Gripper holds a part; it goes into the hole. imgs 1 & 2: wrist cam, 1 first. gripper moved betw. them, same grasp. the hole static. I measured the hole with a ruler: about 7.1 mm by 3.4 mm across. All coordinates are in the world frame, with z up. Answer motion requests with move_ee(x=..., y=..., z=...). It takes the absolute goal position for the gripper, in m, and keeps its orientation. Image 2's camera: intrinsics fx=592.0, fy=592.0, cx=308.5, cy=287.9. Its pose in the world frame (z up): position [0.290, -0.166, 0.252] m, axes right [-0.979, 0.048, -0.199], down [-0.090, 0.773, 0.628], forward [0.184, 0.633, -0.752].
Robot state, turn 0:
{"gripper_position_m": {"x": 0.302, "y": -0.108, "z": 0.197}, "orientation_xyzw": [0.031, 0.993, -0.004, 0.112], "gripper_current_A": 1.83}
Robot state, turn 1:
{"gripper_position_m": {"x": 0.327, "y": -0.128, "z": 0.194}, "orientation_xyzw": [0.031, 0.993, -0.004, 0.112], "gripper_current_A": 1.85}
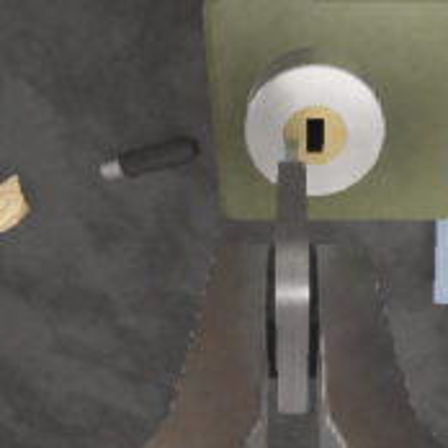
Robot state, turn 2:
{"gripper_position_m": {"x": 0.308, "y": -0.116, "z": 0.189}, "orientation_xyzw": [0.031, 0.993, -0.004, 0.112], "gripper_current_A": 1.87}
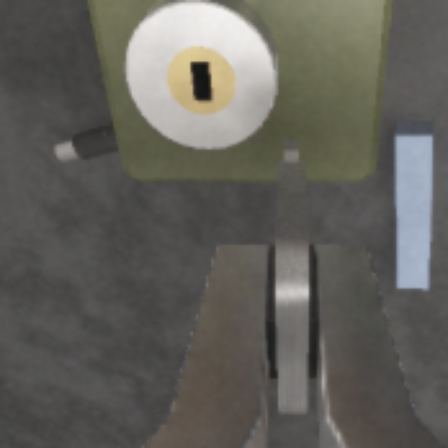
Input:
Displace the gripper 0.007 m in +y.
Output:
move_ee(x=0.308, y=-0.109, z=0.189)
